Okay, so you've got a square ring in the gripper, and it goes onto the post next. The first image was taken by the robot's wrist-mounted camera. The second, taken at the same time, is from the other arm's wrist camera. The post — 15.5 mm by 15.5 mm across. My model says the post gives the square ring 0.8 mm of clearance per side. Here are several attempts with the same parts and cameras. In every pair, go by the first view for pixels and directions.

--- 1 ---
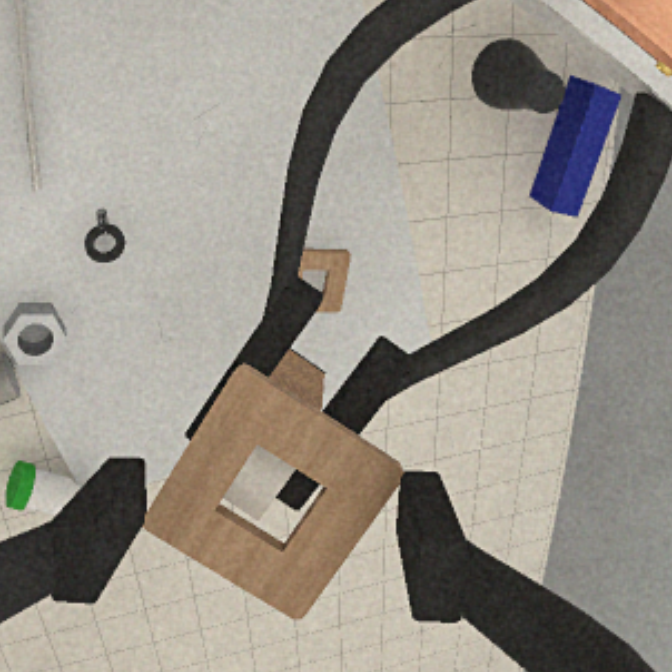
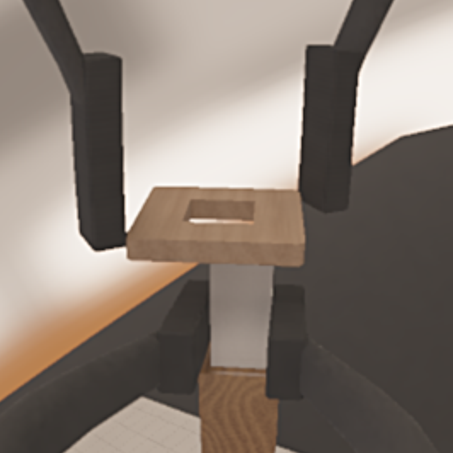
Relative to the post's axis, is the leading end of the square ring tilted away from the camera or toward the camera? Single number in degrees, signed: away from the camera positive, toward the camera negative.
0
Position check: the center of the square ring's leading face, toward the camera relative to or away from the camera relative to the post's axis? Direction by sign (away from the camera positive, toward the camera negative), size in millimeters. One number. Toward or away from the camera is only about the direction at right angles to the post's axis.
2.0
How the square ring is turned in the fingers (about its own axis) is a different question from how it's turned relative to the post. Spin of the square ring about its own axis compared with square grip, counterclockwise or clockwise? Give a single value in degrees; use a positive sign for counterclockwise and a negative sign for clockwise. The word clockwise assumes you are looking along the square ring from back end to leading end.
-31
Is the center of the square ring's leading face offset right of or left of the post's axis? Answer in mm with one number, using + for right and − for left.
5.9
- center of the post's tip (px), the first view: [248, 473]
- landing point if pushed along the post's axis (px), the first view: [272, 489]

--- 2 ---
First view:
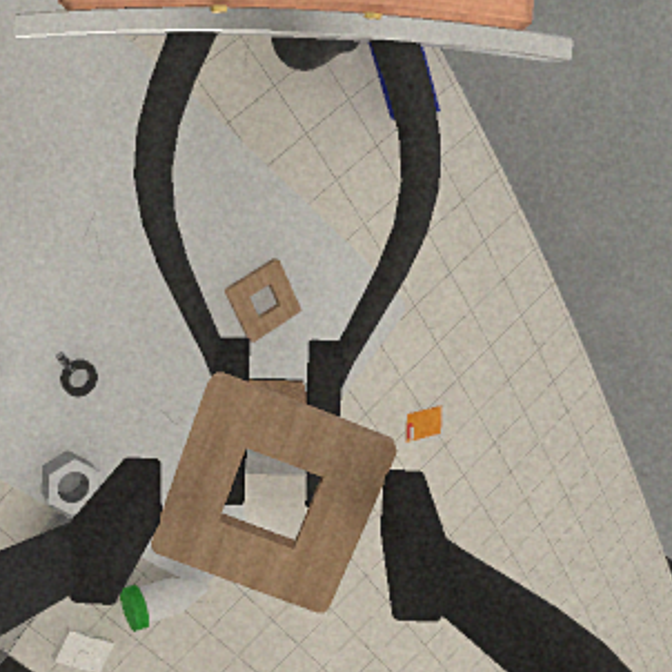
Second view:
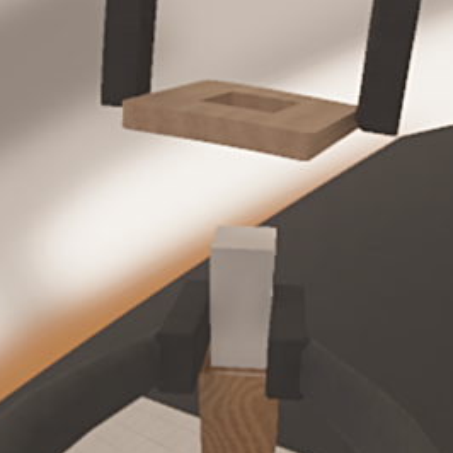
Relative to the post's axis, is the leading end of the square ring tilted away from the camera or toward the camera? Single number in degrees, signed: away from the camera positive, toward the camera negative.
0
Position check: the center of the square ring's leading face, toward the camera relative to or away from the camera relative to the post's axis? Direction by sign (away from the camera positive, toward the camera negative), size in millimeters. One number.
-13.3
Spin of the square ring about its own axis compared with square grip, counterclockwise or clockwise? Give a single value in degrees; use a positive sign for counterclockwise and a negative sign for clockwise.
-19
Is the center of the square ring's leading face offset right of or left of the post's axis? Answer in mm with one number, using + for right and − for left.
-0.6
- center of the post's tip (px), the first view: [274, 504]
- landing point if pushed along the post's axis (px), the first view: [272, 453]

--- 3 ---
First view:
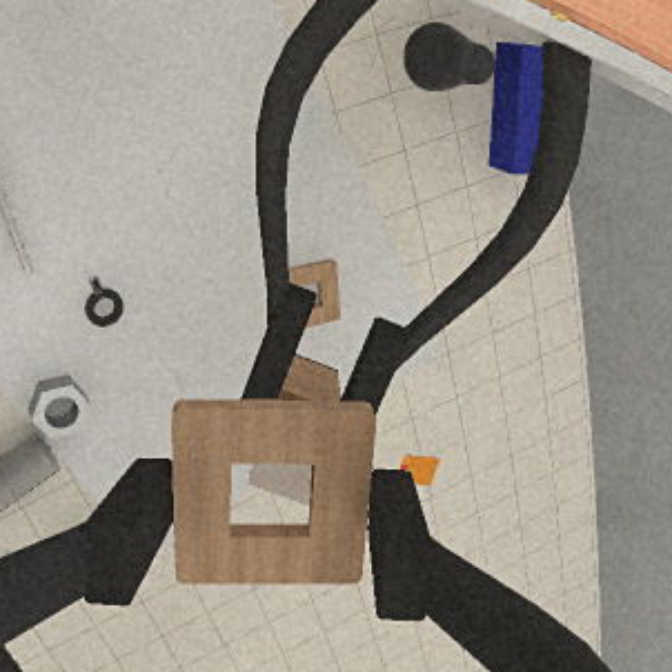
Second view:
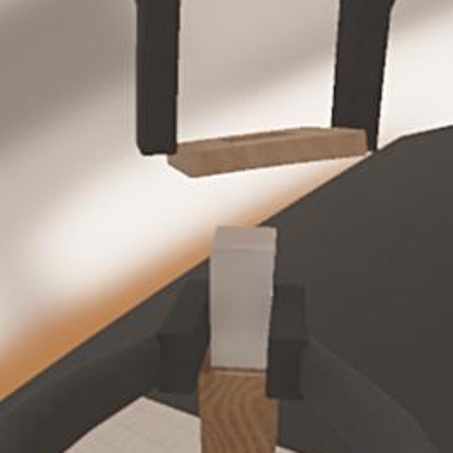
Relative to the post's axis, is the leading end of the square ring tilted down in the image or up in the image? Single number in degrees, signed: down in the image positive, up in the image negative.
-11
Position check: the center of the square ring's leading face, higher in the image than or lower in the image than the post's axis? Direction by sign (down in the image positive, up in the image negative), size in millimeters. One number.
0.1
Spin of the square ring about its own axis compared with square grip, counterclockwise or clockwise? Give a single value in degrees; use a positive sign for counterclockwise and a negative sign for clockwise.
-1
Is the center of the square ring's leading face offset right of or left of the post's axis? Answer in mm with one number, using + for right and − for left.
-3.2
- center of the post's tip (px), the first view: [288, 465]
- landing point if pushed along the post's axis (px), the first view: [275, 466]

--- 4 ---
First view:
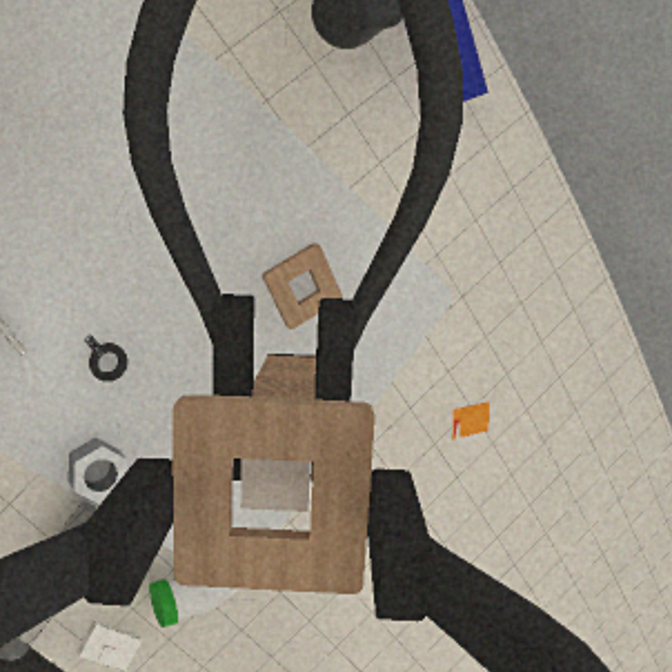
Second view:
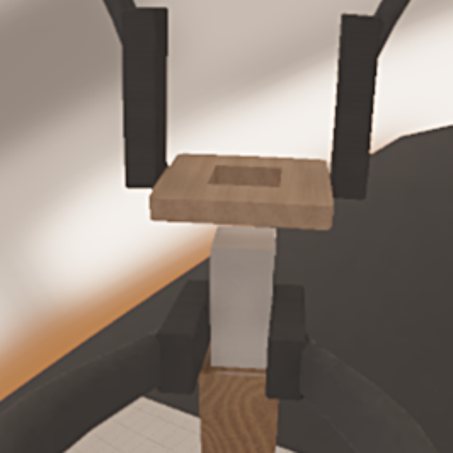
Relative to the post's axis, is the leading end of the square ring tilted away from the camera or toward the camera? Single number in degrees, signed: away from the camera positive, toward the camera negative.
0
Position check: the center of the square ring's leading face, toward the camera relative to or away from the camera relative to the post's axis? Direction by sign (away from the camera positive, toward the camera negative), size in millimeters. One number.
0.0
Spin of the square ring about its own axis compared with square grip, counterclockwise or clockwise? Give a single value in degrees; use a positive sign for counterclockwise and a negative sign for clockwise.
0
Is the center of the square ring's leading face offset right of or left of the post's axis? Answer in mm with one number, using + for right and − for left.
0.0
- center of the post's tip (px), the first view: [275, 477]
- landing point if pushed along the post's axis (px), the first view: [275, 477]

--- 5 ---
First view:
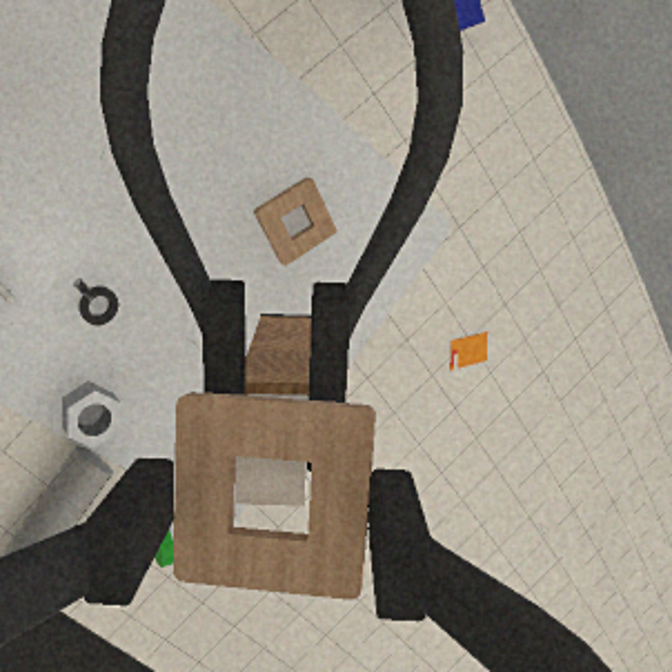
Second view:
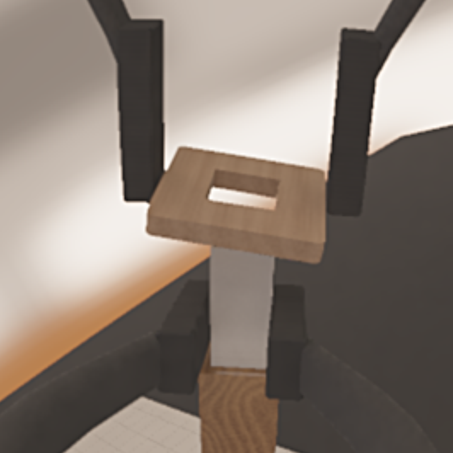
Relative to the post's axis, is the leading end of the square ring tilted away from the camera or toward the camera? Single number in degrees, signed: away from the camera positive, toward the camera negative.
8
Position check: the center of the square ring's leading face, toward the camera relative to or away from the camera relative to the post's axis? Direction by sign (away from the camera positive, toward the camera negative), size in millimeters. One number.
1.3
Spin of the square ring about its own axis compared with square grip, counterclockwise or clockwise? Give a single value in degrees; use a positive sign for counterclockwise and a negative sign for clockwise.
-1
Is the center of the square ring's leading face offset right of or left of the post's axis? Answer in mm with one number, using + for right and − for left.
1.4
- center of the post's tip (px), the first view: [270, 473]
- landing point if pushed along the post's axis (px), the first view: [275, 479]
